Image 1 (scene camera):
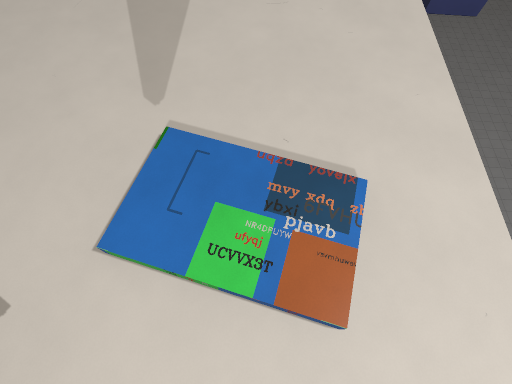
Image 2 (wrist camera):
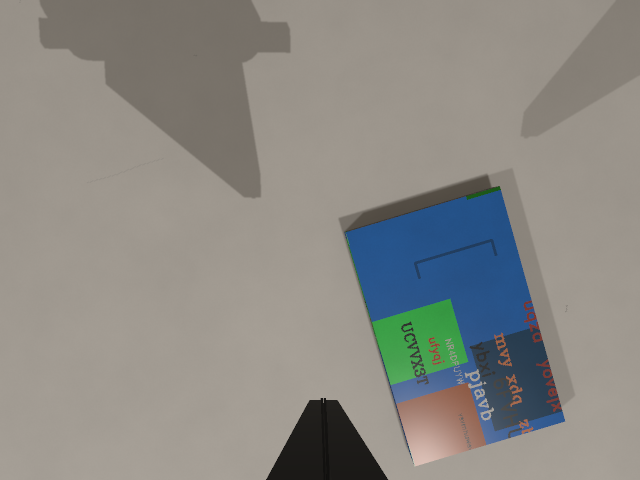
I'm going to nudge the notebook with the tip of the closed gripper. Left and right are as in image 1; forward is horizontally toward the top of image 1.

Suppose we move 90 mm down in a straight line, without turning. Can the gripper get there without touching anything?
Yes
